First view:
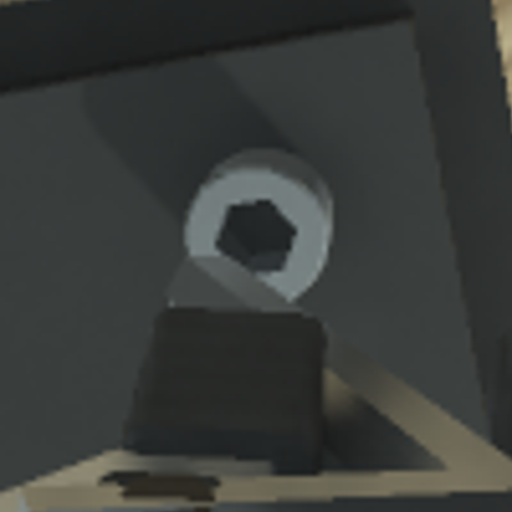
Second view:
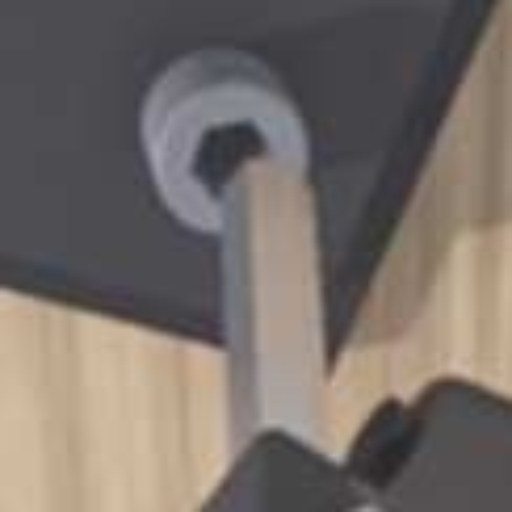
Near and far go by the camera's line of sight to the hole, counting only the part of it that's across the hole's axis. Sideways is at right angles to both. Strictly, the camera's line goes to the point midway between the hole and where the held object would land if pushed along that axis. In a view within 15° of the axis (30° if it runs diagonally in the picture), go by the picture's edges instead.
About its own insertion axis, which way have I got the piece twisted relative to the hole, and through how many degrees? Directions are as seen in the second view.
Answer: Clockwise, through 13.3 degrees.

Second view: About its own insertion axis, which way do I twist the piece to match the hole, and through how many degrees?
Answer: Counterclockwise, through 13.3 degrees.

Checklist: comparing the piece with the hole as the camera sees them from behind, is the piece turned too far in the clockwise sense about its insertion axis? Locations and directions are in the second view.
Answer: Yes

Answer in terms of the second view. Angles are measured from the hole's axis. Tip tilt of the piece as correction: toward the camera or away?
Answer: As correction, the tip should be tilted 14.7° away from the camera.

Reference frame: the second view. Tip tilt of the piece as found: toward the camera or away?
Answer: As found, the tip is tilted 14.7° toward the camera.

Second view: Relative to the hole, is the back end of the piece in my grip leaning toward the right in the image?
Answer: No

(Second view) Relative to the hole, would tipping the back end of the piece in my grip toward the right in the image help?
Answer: Yes

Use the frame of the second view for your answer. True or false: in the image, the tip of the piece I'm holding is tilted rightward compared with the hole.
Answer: True

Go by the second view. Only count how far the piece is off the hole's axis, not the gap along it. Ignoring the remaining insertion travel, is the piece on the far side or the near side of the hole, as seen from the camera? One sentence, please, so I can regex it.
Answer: It is on the near side.

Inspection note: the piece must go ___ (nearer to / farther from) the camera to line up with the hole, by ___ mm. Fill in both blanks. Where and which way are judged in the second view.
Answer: Farther from, 3 mm

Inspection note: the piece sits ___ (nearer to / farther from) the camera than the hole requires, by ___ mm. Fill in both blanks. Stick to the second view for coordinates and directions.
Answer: Nearer to, 3 mm

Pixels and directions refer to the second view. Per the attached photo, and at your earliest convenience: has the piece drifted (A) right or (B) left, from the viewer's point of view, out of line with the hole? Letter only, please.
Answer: A

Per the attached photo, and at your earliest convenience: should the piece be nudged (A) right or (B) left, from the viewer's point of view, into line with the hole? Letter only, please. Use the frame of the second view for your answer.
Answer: B
